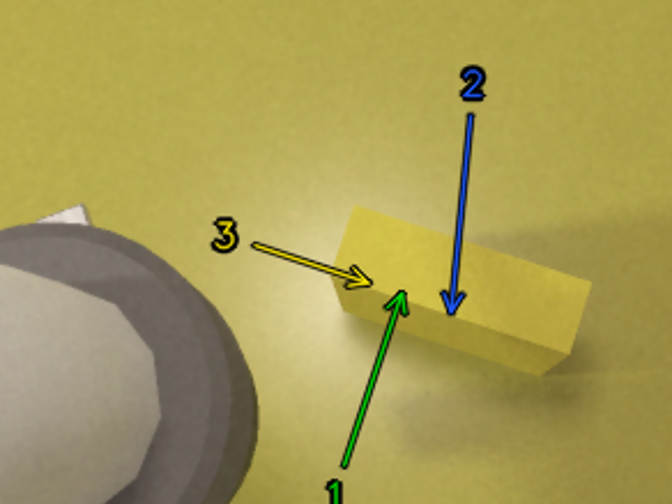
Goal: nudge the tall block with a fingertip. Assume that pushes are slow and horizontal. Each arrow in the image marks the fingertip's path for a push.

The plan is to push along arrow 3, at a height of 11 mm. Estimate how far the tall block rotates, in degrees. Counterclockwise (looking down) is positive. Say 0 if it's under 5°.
0

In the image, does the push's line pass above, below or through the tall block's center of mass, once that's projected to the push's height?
Through it

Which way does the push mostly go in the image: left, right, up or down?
right

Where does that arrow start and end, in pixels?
From [254, 245] to [368, 282]
